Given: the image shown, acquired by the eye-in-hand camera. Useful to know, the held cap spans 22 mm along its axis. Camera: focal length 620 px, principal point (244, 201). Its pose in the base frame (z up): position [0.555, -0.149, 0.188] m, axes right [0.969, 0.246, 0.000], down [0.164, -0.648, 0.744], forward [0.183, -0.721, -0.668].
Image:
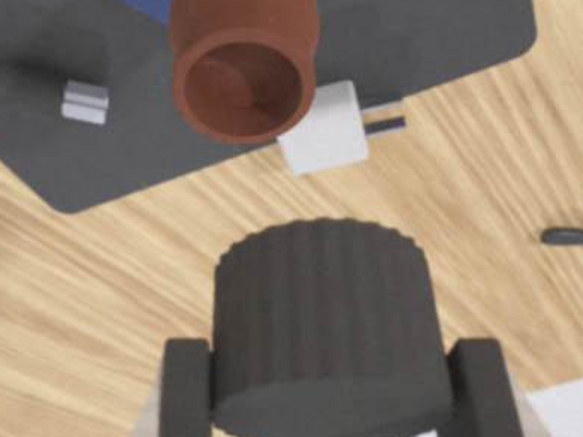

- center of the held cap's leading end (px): (319, 275)
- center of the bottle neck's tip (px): (243, 92)
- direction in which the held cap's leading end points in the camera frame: [0.00, -0.81, 0.58]
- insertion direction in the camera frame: [0.00, -0.74, 0.67]
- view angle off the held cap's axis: 62 deg
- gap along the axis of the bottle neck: 37.5 mm
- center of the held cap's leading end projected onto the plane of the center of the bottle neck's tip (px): (304, 120)
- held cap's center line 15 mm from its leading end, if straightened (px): (327, 362)

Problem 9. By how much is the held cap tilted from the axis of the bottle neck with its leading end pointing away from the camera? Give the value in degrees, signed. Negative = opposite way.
-6

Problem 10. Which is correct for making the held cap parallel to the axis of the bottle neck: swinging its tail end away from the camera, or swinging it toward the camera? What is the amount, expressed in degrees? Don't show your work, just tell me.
6 deg toward

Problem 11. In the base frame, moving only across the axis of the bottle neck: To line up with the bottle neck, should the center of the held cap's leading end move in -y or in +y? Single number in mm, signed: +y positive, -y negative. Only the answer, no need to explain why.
3.7

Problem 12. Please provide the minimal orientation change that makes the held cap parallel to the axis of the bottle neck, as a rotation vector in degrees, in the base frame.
[-6, -1, 0]

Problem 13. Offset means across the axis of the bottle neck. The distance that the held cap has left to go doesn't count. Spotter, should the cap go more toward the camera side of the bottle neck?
Yes

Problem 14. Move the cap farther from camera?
No

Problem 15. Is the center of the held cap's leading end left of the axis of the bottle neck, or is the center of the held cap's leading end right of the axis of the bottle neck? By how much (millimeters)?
11.5 mm right

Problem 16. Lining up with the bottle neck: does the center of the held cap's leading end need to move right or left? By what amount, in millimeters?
11.5 mm left
